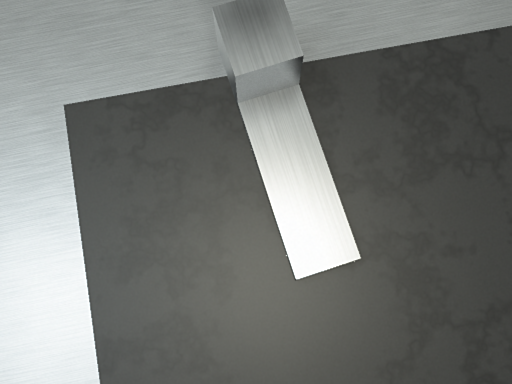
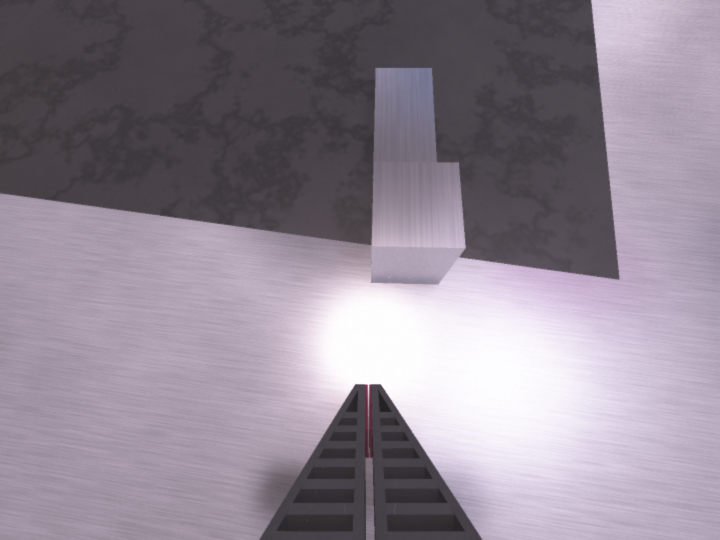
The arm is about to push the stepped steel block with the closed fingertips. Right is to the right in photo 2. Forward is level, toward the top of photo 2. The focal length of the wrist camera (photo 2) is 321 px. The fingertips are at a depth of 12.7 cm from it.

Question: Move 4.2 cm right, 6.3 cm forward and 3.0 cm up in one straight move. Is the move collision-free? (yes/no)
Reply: no

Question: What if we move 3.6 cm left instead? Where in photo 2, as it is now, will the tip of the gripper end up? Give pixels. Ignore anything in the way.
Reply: (276, 396)

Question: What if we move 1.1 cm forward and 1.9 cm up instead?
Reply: (368, 366)

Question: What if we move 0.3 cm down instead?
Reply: (368, 396)
